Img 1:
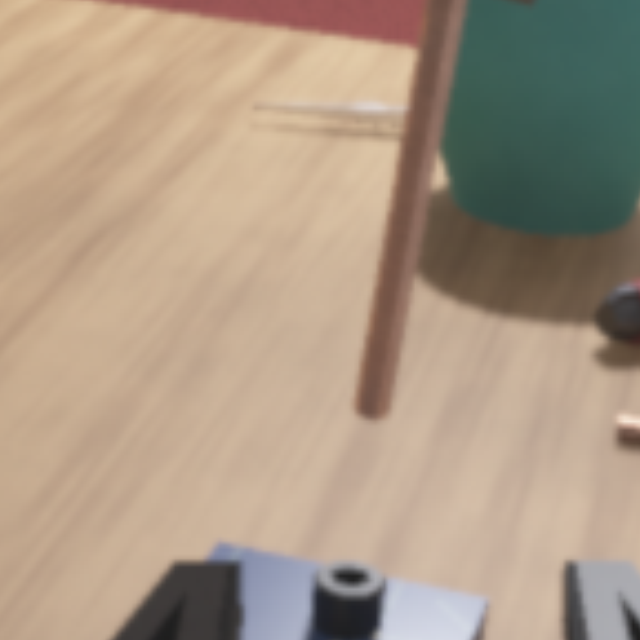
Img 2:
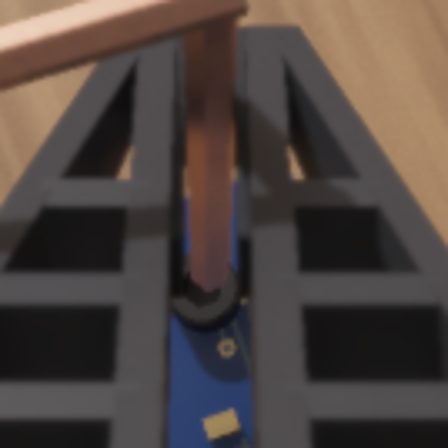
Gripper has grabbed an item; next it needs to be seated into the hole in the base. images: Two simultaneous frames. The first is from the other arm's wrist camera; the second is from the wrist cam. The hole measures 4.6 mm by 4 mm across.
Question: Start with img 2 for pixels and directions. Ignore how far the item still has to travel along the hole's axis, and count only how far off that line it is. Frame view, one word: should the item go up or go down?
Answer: up
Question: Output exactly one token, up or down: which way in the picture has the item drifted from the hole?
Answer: down
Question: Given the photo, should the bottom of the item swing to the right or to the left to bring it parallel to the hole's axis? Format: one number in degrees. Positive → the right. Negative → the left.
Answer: +4
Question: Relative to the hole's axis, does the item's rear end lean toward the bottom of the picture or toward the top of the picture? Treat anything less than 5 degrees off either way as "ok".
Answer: ok
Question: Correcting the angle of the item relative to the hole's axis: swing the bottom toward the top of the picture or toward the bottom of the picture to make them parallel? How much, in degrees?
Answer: 2 degrees up
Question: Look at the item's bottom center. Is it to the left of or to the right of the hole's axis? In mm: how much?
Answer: 2.2 mm right
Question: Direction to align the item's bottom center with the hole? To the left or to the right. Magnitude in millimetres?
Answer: 2.2 mm left
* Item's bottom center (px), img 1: (370, 413)
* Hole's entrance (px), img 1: (350, 576)
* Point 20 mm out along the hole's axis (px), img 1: (366, 407)
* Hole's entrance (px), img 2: (202, 286)
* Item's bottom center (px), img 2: (210, 272)
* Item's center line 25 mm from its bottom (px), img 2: (210, 202)
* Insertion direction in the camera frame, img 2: [0.06, 0.40, 0.92]
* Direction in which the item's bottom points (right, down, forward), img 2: [0.00, 0.43, 0.90]
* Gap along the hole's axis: 21.1 mm
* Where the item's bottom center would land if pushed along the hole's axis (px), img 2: (223, 312)
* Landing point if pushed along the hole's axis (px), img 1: (352, 594)
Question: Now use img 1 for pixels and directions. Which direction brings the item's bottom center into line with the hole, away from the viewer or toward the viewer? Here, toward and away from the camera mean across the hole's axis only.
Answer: Away
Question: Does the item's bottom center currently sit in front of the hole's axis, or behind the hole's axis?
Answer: In front
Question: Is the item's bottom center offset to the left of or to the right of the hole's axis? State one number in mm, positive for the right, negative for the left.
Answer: +0.4
